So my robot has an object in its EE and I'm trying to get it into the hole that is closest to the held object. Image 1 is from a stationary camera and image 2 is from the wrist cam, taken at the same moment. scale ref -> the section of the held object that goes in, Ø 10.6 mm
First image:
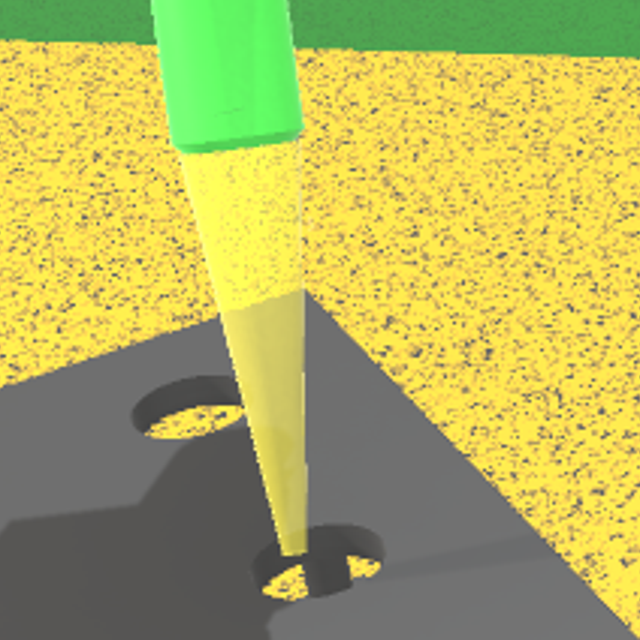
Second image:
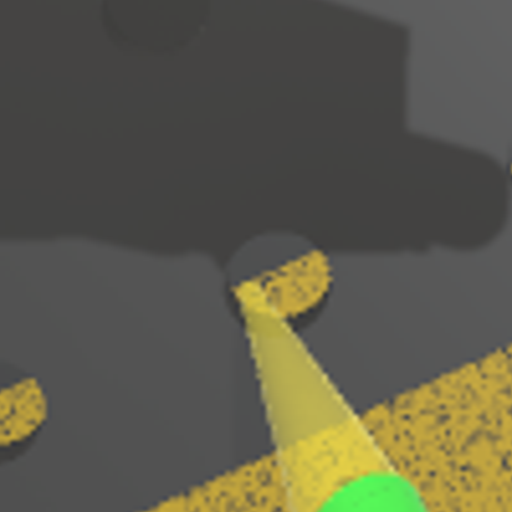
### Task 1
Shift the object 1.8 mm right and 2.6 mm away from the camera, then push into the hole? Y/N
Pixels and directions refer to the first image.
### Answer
No. Swing the object's tail end 4.3° left and 22.1° towards the camera, pivoting on its leading end. Then make that move, and slide it straight in.

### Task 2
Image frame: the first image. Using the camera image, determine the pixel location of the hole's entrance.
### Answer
[318, 561]

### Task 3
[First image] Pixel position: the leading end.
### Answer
[295, 552]

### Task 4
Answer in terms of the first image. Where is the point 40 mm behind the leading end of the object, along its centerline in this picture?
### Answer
[233, 103]

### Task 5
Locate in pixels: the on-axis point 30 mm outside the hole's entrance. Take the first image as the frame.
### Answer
[254, 266]

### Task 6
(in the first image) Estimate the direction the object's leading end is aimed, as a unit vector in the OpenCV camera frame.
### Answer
[0.12, 0.99, 0.08]

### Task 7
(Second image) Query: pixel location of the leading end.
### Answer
[248, 289]

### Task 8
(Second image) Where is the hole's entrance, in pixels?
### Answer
[277, 284]

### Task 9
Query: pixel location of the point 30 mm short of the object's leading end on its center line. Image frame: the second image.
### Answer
[336, 481]

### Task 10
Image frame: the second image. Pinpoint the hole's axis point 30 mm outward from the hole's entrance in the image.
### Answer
[244, 489]

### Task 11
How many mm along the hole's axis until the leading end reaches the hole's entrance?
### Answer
2.9 mm

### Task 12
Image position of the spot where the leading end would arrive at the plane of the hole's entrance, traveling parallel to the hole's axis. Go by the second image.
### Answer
[251, 273]

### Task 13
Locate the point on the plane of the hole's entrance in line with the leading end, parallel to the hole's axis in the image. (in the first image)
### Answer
[301, 580]

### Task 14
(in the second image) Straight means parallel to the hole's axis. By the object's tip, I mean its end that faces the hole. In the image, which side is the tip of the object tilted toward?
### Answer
Left
